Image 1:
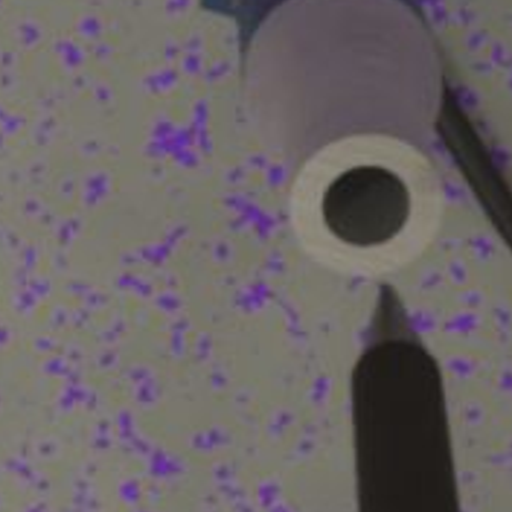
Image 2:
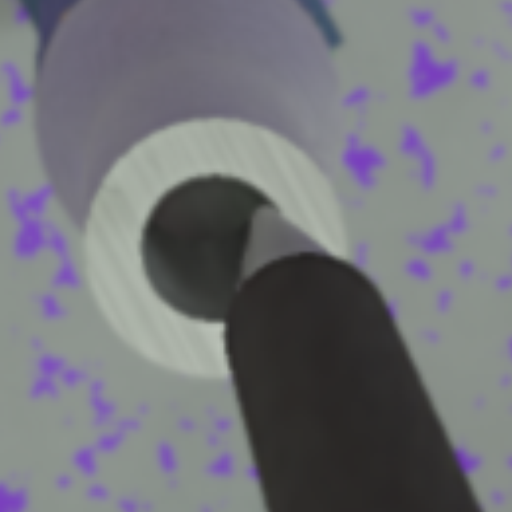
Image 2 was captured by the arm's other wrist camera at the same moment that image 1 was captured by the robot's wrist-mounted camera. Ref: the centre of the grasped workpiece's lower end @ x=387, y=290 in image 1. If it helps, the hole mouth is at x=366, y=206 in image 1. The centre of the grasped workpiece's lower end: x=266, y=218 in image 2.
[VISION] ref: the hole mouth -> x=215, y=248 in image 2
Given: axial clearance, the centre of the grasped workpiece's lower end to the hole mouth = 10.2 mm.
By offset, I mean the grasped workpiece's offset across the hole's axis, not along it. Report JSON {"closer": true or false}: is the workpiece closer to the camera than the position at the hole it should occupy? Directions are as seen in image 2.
{"closer": true}
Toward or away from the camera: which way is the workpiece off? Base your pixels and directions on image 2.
Toward the camera
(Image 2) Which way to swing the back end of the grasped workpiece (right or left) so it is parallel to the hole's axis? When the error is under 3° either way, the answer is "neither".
neither
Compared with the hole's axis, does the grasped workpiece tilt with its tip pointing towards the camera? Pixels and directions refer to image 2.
Yes
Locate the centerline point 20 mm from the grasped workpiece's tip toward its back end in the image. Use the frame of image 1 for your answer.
x=396, y=382
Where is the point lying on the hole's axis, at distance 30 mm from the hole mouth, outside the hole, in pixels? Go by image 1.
x=392, y=335
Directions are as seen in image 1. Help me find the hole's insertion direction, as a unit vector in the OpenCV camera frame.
[0.00, -0.45, 0.89]
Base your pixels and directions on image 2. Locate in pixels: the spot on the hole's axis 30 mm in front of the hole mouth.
x=247, y=412
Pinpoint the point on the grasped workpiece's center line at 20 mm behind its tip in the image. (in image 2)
x=308, y=337
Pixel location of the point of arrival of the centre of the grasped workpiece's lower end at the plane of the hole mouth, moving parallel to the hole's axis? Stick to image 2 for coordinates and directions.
x=254, y=175
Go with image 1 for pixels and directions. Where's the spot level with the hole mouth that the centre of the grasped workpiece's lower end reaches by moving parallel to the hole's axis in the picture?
x=378, y=249
